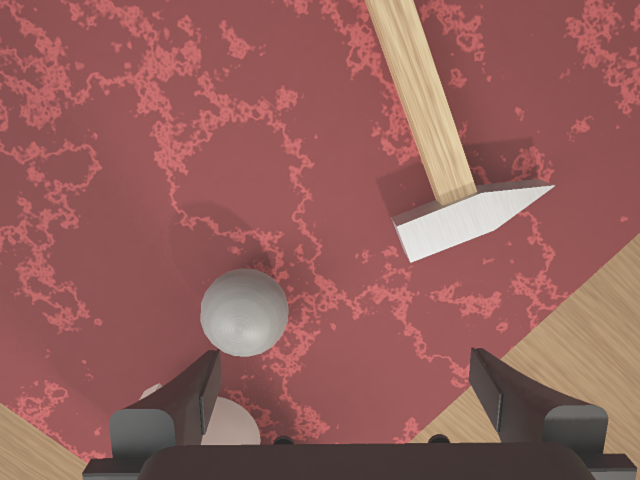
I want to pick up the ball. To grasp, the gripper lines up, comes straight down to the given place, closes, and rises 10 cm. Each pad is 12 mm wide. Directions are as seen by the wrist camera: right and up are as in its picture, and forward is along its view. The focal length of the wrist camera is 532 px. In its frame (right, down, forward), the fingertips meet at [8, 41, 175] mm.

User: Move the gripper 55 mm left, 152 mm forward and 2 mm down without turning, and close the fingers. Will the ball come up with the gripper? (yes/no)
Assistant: yes
